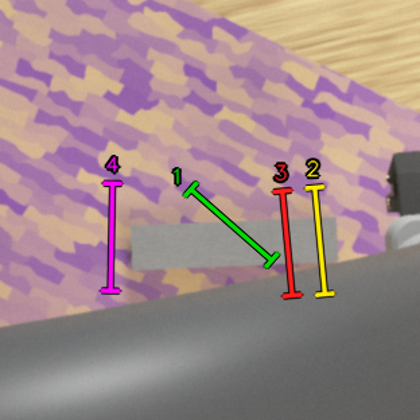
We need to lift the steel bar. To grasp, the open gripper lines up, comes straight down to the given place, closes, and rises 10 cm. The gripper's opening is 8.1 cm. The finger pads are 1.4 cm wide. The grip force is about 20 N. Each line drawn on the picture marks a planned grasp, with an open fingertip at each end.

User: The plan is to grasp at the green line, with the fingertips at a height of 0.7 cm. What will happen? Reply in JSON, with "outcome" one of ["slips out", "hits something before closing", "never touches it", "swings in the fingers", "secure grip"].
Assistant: {"outcome": "hits something before closing"}
